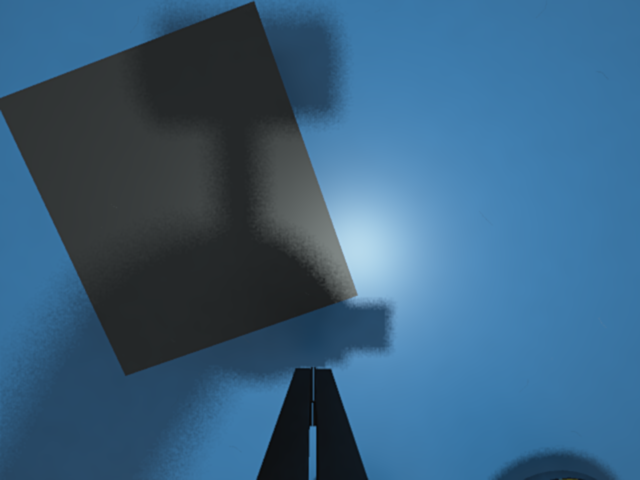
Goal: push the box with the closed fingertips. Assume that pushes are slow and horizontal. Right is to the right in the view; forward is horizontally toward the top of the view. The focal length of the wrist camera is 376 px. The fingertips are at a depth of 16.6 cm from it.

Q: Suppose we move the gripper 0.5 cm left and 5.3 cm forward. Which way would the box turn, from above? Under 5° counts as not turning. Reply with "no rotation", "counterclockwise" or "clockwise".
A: counterclockwise
